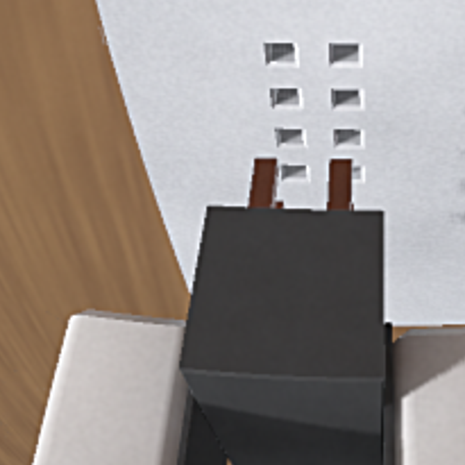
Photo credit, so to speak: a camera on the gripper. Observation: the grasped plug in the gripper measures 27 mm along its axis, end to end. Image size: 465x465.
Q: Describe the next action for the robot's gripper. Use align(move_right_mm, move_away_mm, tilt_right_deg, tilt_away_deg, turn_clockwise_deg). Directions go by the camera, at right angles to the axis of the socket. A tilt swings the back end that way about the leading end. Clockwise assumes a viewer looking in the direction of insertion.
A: align(0.0, 0.0, 0, 0, 0)
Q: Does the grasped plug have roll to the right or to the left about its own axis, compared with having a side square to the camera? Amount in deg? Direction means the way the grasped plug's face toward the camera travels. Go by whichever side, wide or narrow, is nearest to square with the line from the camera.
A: Left, 6°
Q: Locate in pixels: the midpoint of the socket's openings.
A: [318, 120]
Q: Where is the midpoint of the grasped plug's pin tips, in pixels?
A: [310, 226]
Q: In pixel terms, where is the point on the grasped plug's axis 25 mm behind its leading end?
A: [297, 422]
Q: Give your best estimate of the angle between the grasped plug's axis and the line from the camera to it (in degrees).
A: 56°
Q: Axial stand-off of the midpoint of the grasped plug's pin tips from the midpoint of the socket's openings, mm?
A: 17.5 mm
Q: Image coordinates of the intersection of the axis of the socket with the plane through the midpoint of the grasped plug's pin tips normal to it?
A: [310, 226]
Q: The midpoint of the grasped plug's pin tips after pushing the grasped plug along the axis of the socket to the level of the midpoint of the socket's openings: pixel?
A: [318, 120]
